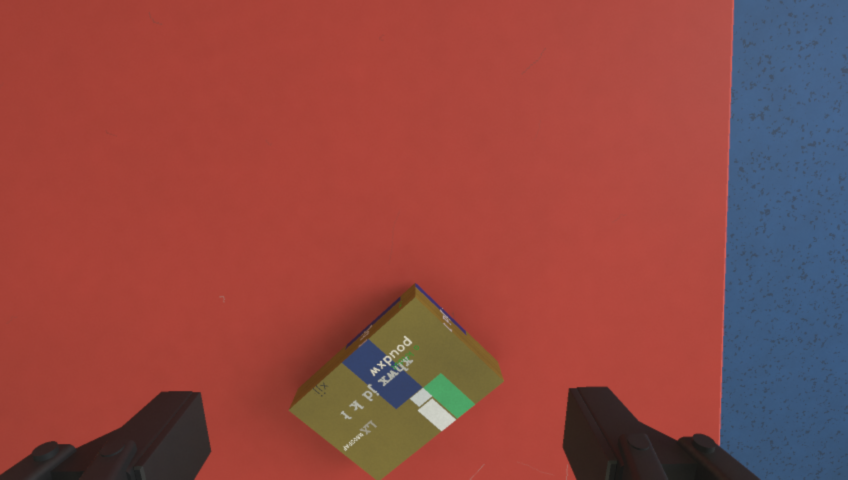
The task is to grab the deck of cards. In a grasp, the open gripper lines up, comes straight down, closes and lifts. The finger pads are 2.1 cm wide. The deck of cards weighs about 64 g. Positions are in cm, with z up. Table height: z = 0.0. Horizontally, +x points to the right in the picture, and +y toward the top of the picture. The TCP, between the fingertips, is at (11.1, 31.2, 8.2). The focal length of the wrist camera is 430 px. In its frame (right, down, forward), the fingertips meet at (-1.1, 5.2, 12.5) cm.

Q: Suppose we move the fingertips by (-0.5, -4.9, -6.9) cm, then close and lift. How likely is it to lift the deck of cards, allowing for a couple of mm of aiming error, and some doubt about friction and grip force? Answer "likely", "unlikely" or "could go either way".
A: likely
